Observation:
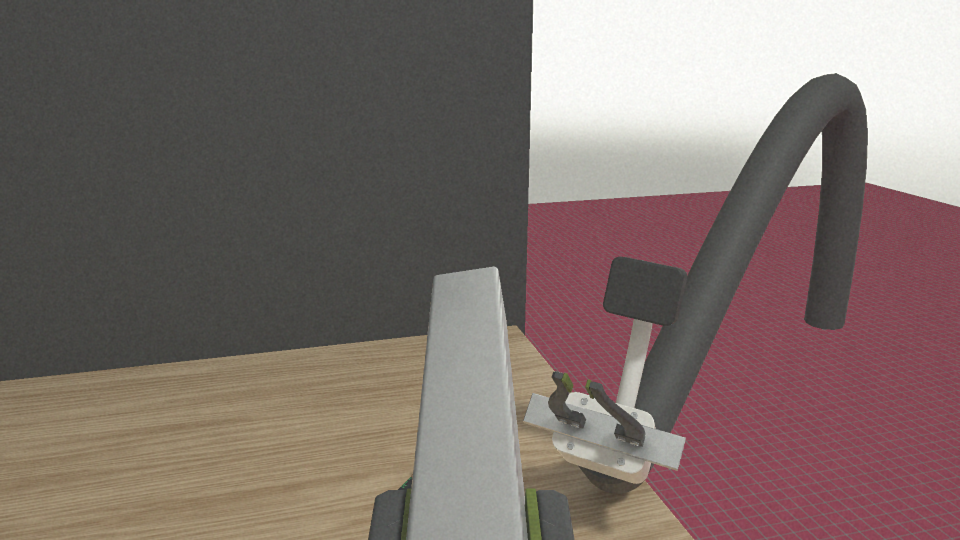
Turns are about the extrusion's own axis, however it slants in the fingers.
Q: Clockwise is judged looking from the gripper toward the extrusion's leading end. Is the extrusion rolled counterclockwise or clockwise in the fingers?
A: Counterclockwise
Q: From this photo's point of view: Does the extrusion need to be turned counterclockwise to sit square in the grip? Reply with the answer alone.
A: No
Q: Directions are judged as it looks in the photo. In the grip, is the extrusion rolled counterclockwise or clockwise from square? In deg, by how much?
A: Counterclockwise, 9.3°
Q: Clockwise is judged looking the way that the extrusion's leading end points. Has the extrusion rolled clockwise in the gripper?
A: No
